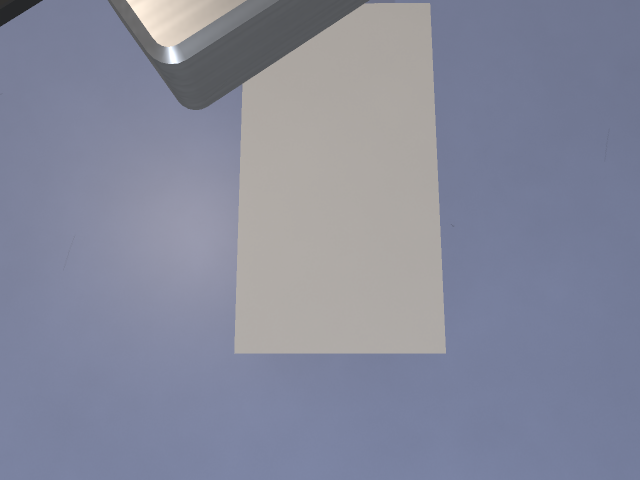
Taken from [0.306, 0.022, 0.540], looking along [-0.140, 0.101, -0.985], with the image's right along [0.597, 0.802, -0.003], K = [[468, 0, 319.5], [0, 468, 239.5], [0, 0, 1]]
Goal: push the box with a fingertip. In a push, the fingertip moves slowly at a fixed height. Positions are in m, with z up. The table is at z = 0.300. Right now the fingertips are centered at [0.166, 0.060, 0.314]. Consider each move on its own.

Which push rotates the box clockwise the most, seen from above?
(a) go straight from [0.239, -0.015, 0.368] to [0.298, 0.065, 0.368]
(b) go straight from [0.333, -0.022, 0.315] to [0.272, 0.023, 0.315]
(b)
